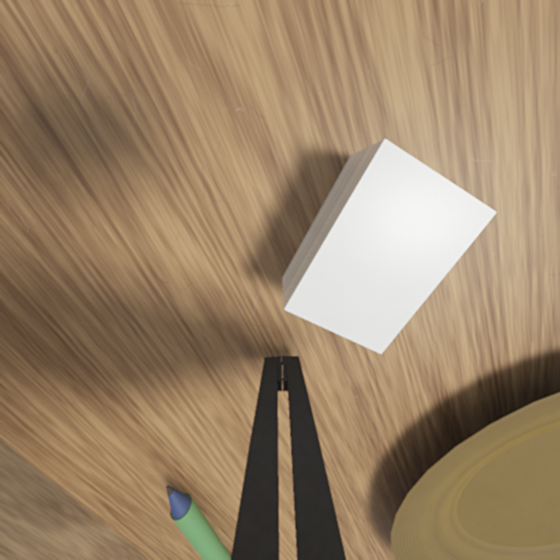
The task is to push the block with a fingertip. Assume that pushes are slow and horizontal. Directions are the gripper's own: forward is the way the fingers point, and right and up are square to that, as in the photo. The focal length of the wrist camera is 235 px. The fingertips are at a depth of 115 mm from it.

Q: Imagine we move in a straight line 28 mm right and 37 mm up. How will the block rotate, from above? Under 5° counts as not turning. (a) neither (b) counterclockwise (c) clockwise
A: b
